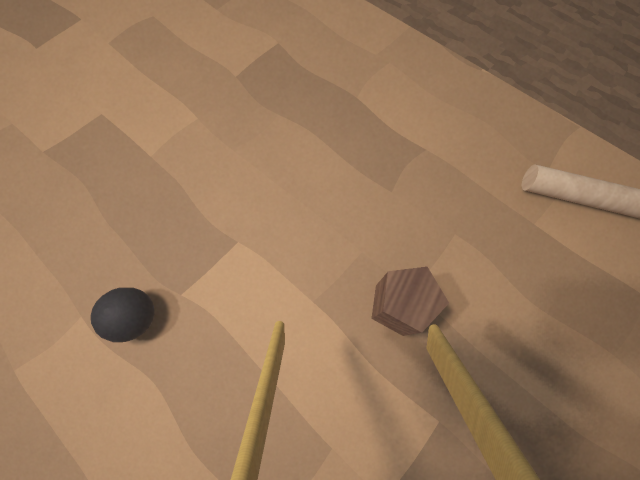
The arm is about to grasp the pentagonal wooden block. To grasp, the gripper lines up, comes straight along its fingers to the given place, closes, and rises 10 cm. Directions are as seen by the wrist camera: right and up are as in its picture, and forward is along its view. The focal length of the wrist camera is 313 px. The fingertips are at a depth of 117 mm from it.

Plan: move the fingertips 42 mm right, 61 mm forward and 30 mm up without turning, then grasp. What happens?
The fingers miss it, and close on air.

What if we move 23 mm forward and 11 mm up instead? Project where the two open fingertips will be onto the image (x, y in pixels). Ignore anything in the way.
(290, 293) and (409, 296)

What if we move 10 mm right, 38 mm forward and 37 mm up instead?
(312, 235) and (419, 237)

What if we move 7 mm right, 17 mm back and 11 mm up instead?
(301, 315) and (466, 318)

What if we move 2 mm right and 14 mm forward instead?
(293, 323) and (420, 326)

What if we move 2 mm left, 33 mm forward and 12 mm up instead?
(287, 287) and (398, 290)
